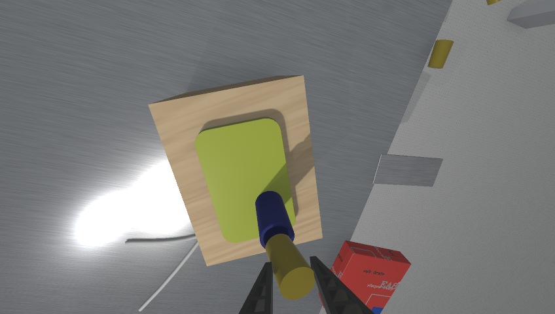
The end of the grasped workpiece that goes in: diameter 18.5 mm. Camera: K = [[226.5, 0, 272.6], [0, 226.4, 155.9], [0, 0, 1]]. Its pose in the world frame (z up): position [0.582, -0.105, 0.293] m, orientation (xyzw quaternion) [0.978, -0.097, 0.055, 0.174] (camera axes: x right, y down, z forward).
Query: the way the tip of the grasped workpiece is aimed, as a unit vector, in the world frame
[-0.17, -0.04, -0.98]

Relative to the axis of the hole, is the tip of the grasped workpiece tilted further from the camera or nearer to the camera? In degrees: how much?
2° further

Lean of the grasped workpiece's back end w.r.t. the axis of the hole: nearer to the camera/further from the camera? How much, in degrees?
2° nearer

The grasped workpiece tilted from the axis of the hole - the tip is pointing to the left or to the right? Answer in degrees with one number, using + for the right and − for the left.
-10

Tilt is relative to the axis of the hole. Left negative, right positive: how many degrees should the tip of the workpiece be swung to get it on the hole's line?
10°

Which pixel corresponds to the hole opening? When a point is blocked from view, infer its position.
(277, 238)

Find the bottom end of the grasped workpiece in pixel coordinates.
(278, 245)

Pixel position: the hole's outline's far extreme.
(280, 249)

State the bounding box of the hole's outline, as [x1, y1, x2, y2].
[263, 226, 291, 249]

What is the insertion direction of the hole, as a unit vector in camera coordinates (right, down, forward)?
[-0.14, -0.33, 0.93]

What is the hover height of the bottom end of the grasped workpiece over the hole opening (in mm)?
8.0

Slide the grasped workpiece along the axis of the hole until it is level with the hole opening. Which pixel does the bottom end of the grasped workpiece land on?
(276, 237)
